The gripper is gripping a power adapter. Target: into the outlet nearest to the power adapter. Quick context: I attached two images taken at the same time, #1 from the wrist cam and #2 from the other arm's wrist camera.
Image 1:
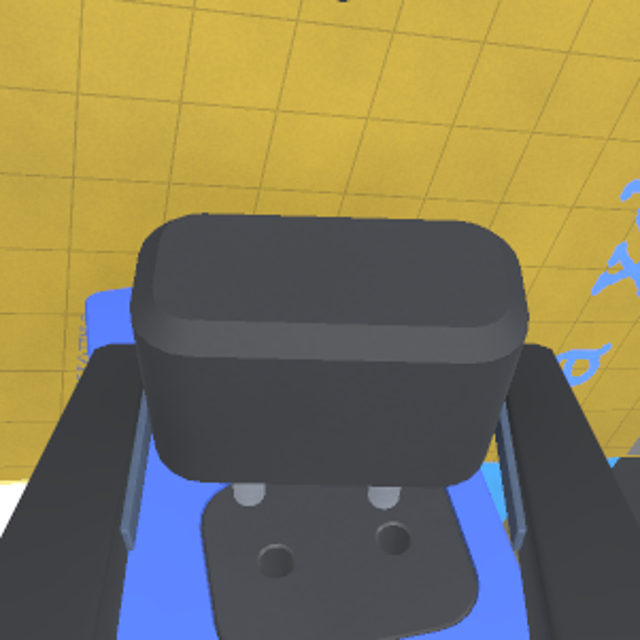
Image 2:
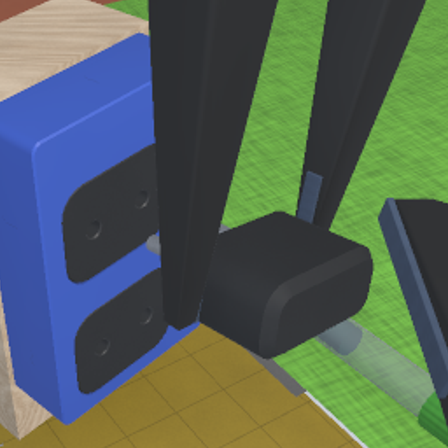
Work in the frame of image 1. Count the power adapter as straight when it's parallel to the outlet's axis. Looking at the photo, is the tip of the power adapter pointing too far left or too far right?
It's pointing too far left.
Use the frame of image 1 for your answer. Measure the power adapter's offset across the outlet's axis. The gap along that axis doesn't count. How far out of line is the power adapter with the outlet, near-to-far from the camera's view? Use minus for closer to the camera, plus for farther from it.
-1.9 mm
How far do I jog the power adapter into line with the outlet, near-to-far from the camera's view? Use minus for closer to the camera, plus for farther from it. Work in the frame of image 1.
+1.9 mm
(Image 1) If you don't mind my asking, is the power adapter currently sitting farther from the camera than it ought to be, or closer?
closer
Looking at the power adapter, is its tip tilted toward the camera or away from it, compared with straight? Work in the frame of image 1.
away
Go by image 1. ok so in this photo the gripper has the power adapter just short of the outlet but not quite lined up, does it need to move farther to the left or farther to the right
farther to the right
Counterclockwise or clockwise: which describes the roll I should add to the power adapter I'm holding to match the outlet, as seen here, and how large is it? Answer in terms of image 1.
Counterclockwise, 12°.
